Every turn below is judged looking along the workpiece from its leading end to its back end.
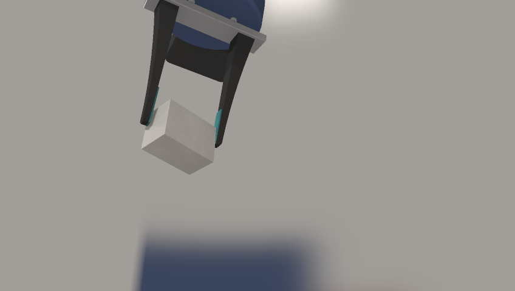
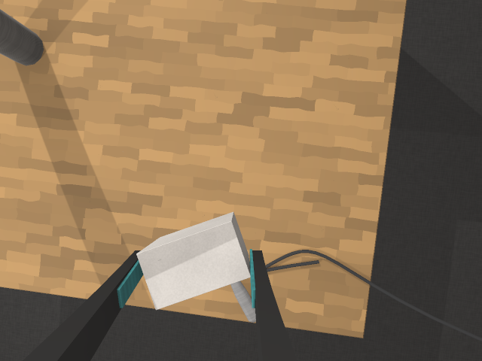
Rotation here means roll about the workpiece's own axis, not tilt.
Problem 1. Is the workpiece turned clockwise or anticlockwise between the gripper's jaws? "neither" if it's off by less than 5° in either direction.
Clockwise
